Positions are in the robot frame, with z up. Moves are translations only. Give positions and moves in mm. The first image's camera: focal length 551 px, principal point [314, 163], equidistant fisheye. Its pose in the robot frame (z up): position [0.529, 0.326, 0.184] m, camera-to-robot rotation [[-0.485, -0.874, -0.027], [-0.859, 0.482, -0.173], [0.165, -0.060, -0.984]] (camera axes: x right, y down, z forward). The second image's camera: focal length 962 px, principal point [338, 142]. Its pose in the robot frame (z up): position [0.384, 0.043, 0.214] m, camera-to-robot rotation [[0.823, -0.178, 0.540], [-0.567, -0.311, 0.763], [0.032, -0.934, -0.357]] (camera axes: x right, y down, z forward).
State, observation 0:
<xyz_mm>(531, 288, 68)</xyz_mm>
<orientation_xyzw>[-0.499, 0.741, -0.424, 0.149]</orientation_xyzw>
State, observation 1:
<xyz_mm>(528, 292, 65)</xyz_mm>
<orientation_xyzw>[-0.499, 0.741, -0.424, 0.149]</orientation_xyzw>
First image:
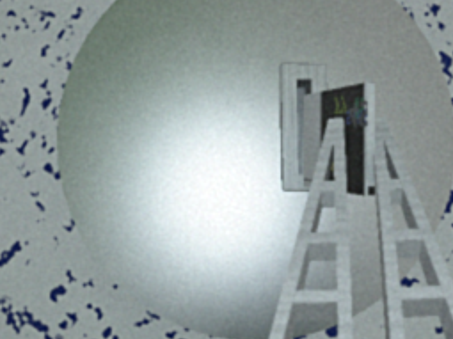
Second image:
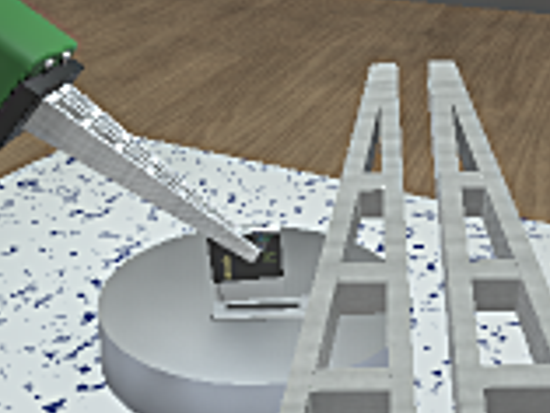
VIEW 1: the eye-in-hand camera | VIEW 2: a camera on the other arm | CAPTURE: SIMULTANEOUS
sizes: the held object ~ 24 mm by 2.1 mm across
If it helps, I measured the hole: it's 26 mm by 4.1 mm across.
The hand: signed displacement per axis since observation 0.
(-3, 4, -3)
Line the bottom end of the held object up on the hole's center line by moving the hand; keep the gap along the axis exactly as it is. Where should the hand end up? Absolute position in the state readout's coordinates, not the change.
(532, 290, 65)
